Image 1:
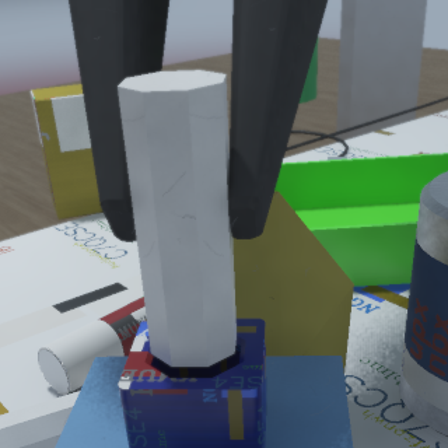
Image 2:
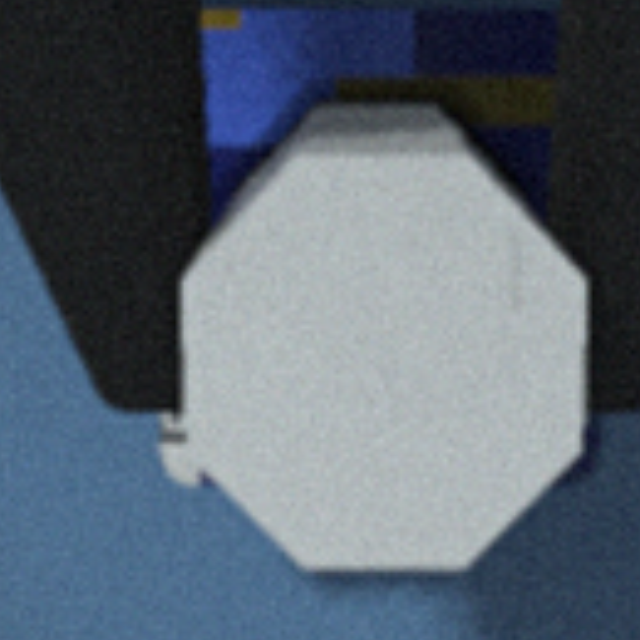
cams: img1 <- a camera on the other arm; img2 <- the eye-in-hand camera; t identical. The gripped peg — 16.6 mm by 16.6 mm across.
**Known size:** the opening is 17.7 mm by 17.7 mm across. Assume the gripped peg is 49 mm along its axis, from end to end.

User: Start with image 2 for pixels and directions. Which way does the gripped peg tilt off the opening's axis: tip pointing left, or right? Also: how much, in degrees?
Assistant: 0°
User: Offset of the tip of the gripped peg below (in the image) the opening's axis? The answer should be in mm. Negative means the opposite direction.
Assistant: -0.1
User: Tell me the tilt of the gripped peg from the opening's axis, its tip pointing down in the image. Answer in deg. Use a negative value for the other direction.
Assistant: 0
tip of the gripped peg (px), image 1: (194, 344)
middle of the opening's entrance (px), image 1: (196, 351)
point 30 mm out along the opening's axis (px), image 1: (183, 206)
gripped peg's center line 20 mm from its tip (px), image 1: (186, 251)
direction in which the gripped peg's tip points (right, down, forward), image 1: [0.05, 0.83, 0.56]
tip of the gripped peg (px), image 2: (377, 256)
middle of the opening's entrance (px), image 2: (381, 256)
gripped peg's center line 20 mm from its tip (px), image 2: (379, 292)
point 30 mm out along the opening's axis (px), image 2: (381, 313)
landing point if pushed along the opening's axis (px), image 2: (377, 254)
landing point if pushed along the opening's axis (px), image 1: (195, 350)
